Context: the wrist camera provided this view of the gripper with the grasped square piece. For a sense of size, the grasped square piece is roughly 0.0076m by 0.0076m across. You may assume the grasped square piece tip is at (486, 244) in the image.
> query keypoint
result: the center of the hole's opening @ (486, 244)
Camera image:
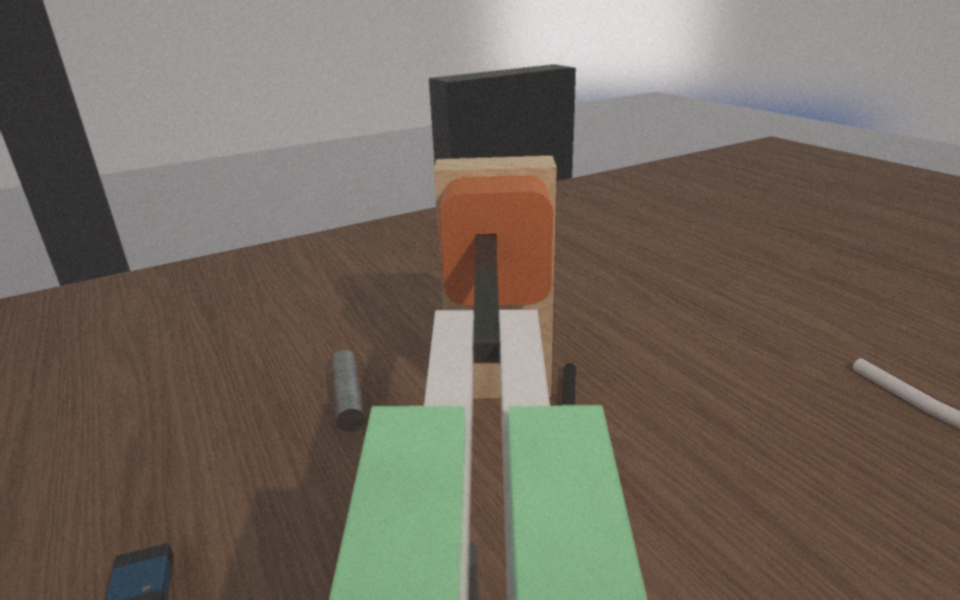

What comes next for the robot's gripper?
It's lined up and straight, so slide it straight in.
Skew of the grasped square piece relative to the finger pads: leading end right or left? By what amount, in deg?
0°
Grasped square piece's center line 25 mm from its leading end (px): (486, 271)
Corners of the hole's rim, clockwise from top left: (475, 234), (496, 234), (496, 253), (476, 253)
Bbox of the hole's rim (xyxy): [475, 234, 496, 253]
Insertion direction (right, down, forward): [0.01, -0.46, 0.89]
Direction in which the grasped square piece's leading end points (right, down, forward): [0.01, -0.46, 0.89]
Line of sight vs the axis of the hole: 22°
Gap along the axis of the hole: 0.1 mm
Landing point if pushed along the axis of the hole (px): (486, 244)
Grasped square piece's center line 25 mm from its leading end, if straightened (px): (486, 271)
